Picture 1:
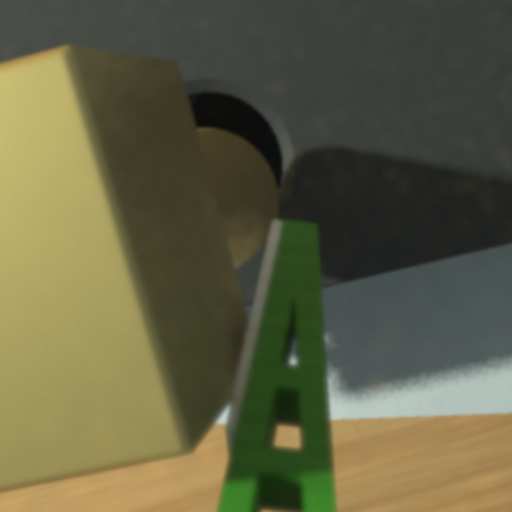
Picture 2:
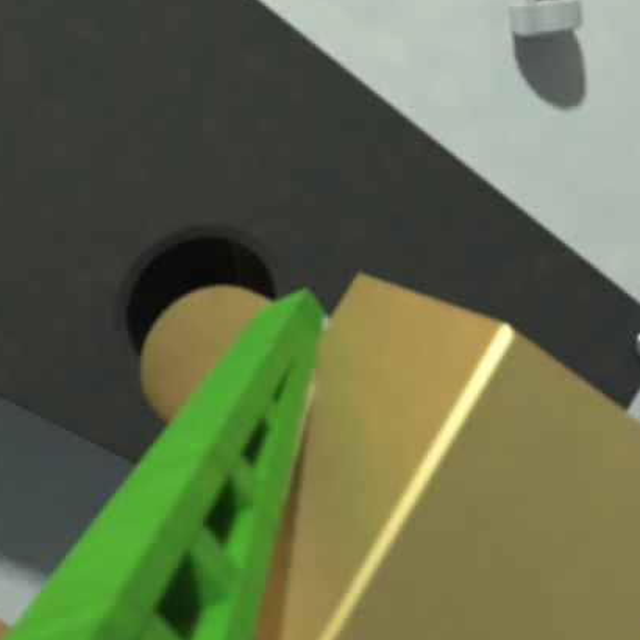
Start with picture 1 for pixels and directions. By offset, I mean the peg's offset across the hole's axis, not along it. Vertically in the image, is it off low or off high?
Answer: Low
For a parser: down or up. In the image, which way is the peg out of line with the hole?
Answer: down
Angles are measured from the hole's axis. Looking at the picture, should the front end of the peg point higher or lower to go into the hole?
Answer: higher
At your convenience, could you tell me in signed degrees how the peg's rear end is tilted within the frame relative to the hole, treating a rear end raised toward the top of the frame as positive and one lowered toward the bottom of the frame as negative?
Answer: +5°
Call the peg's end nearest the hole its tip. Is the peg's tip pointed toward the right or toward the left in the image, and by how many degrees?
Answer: Toward the right, 2°
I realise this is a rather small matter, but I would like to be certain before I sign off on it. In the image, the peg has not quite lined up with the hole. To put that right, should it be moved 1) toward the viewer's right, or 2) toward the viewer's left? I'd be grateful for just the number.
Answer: 2
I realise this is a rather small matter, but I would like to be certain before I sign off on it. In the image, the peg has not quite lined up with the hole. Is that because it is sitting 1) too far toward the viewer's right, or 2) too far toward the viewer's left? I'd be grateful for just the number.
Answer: 1
